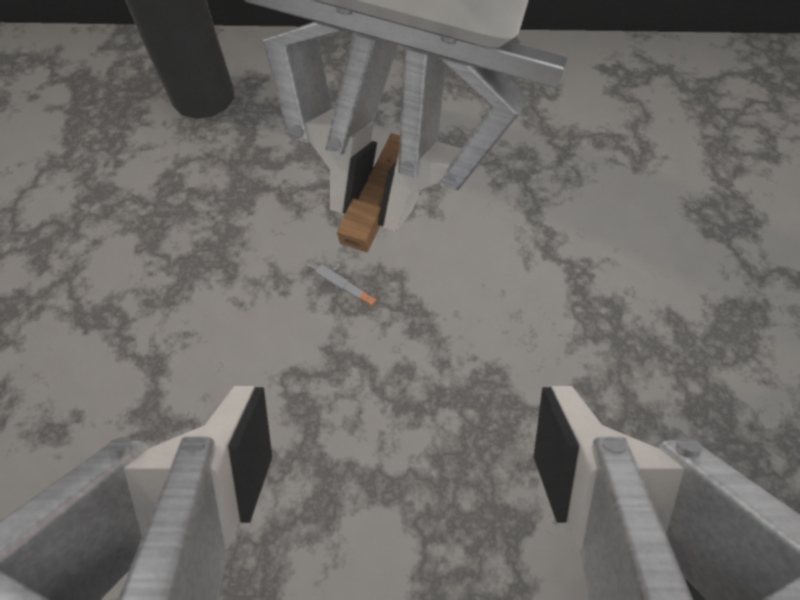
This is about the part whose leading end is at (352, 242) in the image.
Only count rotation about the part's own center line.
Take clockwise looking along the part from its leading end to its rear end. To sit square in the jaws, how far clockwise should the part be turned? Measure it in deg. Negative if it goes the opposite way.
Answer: 2
